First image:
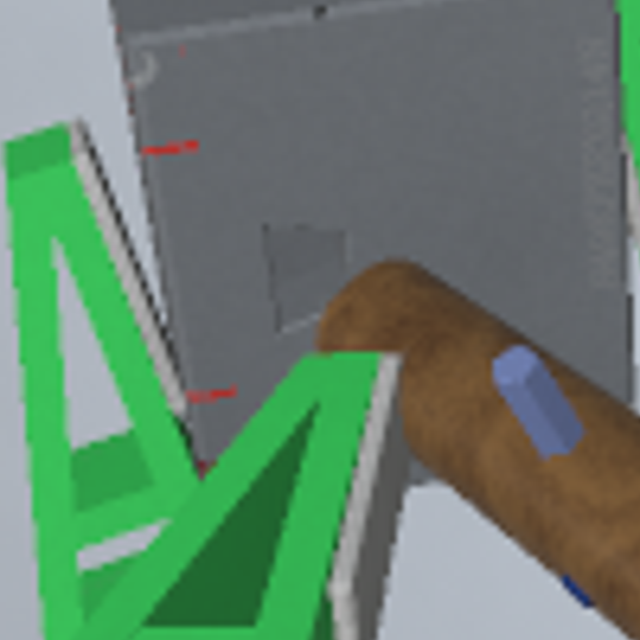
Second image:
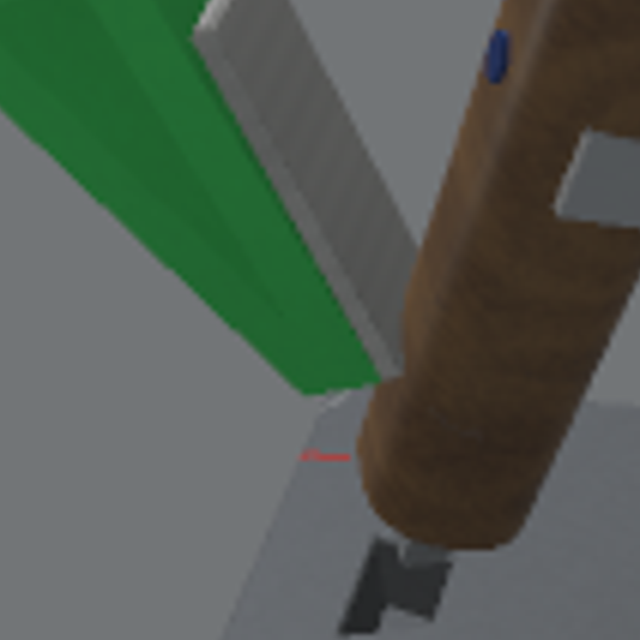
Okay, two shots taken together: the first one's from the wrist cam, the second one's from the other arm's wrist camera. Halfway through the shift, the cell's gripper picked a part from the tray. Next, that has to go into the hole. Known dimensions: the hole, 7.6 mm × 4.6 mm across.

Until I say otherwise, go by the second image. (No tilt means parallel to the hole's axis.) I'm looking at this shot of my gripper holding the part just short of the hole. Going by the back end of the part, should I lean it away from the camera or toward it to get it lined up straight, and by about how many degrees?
Away from the camera, 6°

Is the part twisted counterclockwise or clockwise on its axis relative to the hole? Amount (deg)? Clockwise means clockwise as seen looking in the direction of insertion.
counterclockwise, 23 degrees

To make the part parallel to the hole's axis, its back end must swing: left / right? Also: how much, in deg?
left, 21 degrees

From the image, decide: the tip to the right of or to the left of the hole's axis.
right

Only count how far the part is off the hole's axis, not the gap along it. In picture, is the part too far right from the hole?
Yes
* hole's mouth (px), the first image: (311, 274)
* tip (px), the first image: (340, 301)
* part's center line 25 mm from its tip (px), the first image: (581, 483)
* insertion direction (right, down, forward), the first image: [-0.31, -0.53, 0.79]
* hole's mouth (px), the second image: (399, 588)
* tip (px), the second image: (414, 547)
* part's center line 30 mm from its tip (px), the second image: (599, 83)
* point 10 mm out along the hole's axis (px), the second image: (377, 446)
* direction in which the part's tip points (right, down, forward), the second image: [-0.34, 0.65, 0.68]
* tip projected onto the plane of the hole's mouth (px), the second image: (421, 593)
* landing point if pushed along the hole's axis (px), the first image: (331, 273)
